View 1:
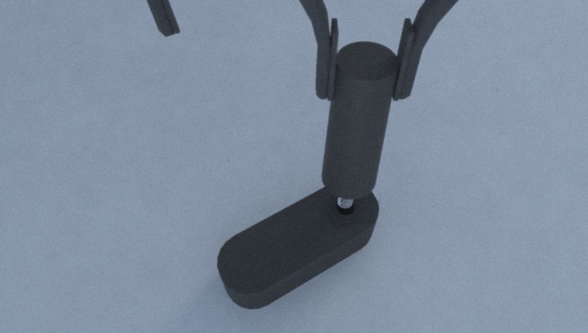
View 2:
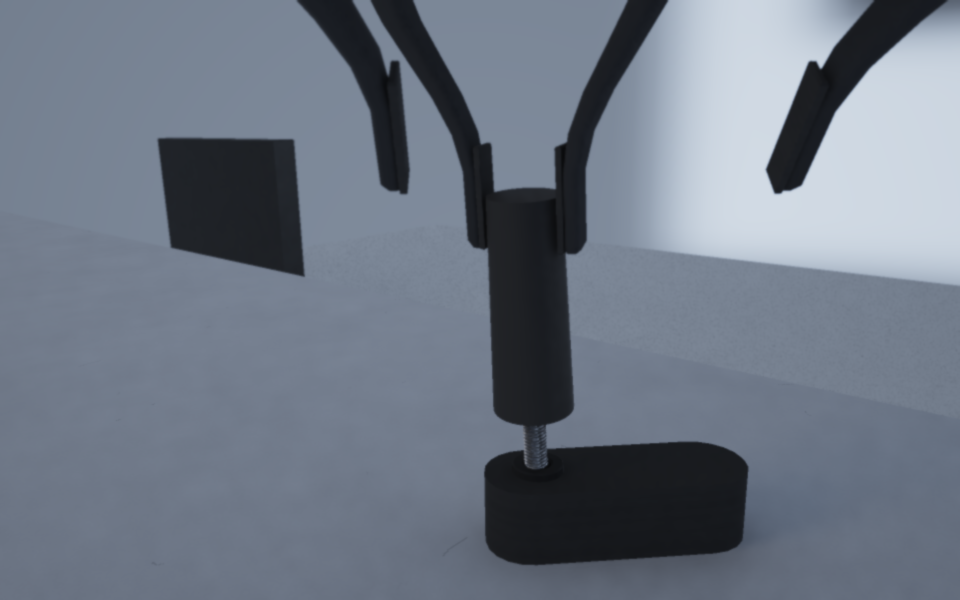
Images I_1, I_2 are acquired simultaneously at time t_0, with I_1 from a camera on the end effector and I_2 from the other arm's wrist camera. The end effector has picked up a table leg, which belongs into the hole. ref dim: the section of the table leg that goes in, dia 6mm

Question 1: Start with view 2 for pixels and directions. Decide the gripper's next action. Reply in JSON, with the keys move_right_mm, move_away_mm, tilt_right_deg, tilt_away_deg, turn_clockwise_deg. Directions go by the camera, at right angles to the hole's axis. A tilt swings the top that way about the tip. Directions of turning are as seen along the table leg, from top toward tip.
{"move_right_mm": 0.4, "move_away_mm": 1.6, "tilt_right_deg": 2, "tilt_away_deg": 5, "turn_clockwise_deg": 0}
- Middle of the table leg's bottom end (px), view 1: x=344, y=202
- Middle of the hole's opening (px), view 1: x=345, y=206
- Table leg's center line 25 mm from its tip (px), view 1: x=351, y=162
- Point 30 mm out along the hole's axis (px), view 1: x=353, y=164
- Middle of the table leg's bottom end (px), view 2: x=536, y=463
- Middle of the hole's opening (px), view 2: x=537, y=462
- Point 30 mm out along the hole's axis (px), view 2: x=538, y=351
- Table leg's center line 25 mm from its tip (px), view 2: x=532, y=375
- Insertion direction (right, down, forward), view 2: [0.02, 0.97, 0.25]
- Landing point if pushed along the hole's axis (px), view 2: x=536, y=465
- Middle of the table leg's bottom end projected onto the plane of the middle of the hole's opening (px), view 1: x=344, y=202
